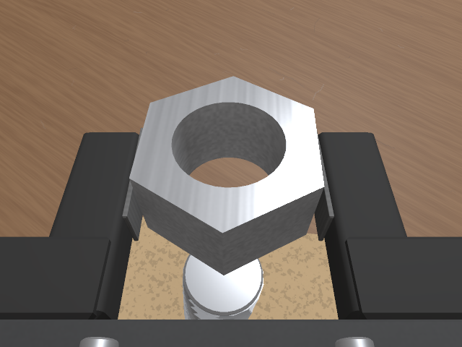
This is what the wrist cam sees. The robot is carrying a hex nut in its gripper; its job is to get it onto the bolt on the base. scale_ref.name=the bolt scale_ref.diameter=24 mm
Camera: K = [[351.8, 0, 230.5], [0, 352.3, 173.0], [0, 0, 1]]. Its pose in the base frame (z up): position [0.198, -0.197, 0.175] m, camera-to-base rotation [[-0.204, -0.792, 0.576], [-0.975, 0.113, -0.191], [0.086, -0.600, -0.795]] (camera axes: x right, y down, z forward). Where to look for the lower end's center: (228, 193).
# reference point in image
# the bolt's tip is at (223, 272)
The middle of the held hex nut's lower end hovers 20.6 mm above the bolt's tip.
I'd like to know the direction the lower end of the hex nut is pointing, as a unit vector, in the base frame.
[-0.02, -0.08, -1.00]
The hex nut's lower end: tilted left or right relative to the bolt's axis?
right
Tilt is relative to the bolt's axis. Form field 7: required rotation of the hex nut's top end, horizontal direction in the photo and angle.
Right, 5°
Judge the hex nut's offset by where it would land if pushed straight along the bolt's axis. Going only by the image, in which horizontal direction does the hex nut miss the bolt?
Leftward
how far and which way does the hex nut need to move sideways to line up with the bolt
2.0 mm right
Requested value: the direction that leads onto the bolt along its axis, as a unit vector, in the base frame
[0.00, 0.00, -1.00]
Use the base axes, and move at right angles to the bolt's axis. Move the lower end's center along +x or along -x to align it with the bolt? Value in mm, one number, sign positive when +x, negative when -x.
-13.1
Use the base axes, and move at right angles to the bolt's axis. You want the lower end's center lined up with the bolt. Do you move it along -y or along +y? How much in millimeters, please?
+y, 2.5 mm
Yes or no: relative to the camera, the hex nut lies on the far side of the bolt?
Yes
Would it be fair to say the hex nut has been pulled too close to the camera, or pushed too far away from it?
pushed
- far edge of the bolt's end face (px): (228, 238)
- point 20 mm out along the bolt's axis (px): (229, 241)
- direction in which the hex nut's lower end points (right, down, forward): [-0.01, 0.61, 0.80]
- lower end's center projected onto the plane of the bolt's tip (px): (223, 230)
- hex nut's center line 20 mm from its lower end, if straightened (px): (236, 142)
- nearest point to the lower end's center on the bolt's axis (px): (229, 240)
